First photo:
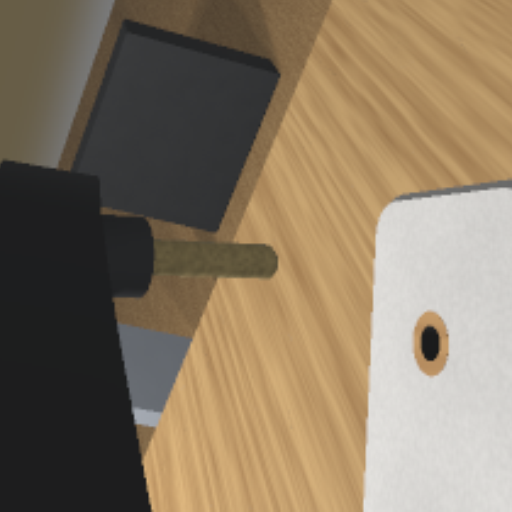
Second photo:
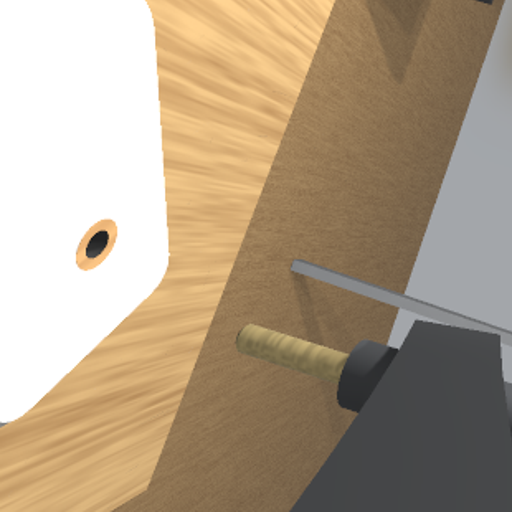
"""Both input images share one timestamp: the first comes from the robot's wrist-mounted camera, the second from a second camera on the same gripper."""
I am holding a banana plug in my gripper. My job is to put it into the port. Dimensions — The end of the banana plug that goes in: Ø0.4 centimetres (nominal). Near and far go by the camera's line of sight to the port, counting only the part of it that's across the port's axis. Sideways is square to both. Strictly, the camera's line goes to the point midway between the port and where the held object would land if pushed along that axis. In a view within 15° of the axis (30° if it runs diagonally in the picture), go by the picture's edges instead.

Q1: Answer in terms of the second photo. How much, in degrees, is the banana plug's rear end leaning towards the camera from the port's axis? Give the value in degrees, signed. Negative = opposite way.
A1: 10
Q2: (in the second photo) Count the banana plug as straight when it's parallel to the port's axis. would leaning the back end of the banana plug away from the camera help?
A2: yes
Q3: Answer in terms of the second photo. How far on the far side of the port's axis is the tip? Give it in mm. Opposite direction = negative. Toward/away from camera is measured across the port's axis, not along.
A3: 2.7
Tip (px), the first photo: (272, 261)
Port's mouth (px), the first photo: (430, 343)
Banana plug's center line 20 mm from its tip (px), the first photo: (124, 255)
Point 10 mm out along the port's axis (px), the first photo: (362, 328)
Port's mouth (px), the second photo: (97, 244)
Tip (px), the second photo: (242, 337)
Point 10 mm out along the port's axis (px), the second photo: (159, 266)
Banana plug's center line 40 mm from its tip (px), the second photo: (509, 422)
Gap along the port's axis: 24.6 mm
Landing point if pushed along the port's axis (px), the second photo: (88, 281)
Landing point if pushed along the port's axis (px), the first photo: (442, 300)
